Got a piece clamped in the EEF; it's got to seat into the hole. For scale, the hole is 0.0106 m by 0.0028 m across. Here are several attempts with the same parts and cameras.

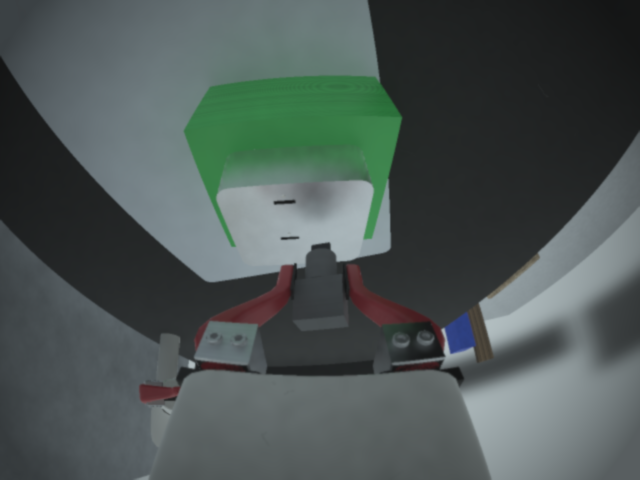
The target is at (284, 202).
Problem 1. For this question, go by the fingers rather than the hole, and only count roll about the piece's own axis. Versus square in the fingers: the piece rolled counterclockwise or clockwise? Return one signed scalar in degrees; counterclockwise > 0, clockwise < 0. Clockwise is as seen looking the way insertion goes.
14

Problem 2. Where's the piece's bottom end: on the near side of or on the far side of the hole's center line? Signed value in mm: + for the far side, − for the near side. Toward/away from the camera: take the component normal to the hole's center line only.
22.8

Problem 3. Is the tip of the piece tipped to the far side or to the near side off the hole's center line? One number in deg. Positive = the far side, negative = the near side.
5

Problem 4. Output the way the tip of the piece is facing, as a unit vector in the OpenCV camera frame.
[0.00, -0.77, 0.64]

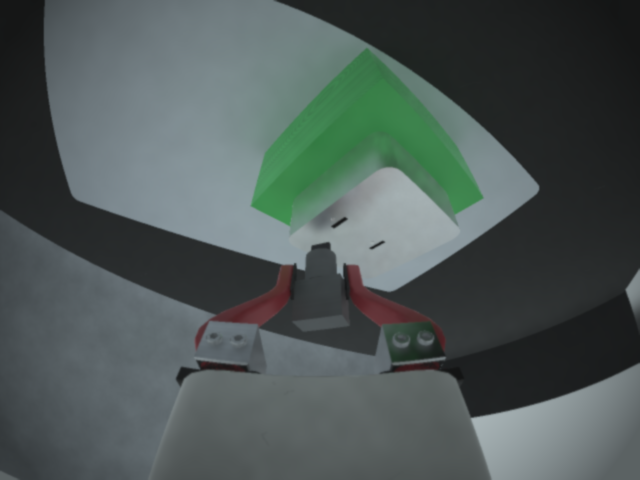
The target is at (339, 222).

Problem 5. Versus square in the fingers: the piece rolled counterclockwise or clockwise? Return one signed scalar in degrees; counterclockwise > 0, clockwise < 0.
19

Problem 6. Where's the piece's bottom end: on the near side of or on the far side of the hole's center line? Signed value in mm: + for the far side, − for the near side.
10.8

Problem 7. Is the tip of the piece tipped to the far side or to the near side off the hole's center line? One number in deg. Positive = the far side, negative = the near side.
4

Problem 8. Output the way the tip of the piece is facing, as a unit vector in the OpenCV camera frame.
[0.00, -0.77, 0.64]

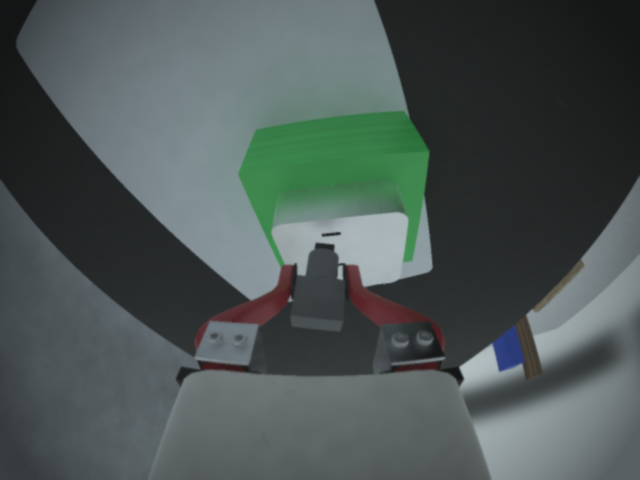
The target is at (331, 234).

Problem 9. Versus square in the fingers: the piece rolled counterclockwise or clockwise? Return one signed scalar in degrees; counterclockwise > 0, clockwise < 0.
-3

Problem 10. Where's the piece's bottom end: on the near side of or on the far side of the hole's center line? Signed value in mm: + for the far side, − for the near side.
-2.0

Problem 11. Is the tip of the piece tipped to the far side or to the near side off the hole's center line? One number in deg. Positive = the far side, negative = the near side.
-1

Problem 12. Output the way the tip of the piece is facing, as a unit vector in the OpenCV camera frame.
[0.09, -0.77, 0.63]

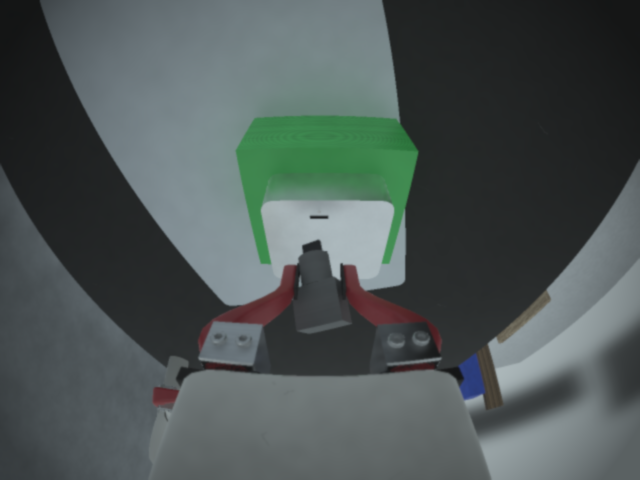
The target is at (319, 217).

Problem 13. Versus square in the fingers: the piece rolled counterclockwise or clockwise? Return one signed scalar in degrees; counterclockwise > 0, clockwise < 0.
24

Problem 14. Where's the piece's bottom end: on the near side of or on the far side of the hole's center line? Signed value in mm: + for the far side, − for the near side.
0.8

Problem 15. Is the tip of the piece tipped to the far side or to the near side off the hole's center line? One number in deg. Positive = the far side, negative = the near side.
-15

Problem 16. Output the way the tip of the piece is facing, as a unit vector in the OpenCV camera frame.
[-0.15, -0.86, 0.48]

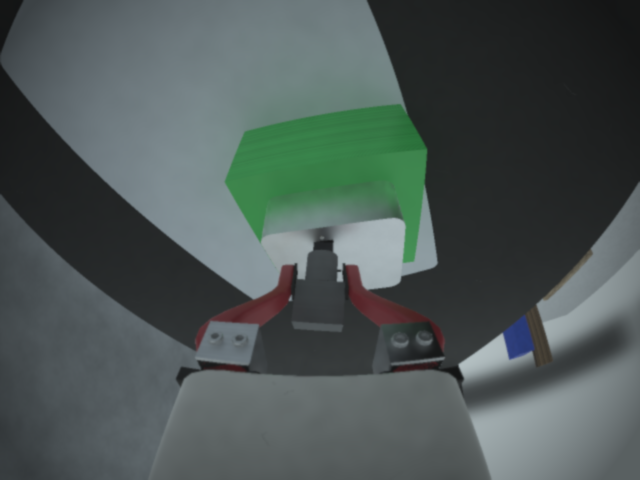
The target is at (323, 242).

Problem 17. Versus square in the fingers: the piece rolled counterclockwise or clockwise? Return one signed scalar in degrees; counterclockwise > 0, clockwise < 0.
0

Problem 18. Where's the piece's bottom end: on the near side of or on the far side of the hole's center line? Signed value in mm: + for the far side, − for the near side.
0.1

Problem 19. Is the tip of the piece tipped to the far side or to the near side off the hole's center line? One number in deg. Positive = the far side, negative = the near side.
-5

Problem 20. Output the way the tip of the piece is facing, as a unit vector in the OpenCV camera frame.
[0.07, -0.84, 0.54]

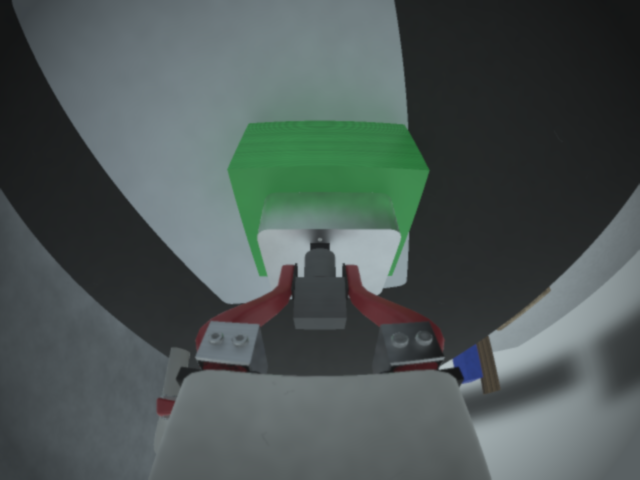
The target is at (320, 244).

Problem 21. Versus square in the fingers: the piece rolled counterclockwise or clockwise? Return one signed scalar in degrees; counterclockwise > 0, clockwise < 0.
0

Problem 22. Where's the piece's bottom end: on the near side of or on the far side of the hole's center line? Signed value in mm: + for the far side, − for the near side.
0.0

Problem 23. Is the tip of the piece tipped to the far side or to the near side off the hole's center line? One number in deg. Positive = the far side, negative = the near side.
0

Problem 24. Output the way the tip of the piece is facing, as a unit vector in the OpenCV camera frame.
[0.00, -0.77, 0.64]

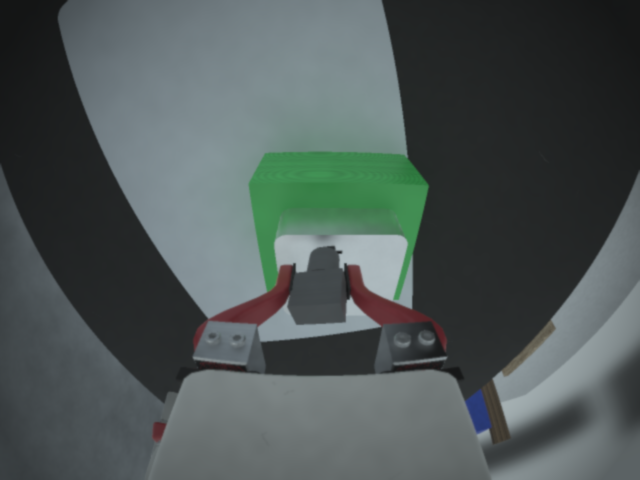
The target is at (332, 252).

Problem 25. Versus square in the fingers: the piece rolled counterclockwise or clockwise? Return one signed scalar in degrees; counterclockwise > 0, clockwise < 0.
13

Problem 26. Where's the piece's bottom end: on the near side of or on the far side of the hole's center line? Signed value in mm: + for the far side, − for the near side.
-6.7

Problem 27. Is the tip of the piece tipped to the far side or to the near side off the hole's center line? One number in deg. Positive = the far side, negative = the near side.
0

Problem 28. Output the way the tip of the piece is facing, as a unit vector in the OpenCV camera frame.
[0.10, -0.61, 0.79]

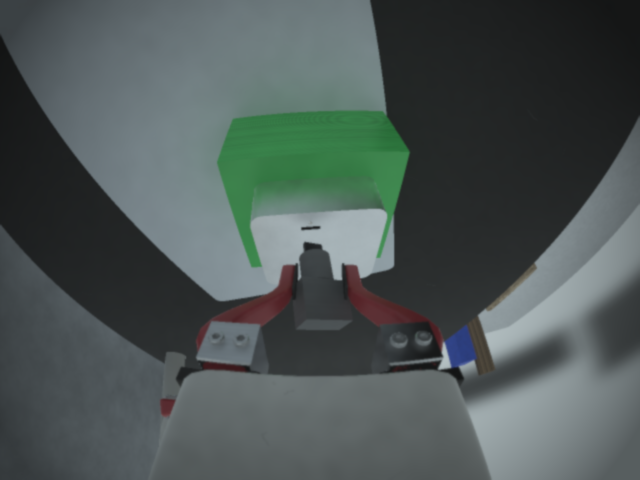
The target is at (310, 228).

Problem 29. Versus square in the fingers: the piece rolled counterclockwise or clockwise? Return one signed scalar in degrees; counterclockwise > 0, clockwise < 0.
-25

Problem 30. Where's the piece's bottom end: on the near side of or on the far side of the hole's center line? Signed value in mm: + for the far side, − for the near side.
-0.1

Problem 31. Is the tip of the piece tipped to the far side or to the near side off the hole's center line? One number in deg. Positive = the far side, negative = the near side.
-3

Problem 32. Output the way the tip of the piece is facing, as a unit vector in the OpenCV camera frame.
[-0.13, -0.80, 0.59]
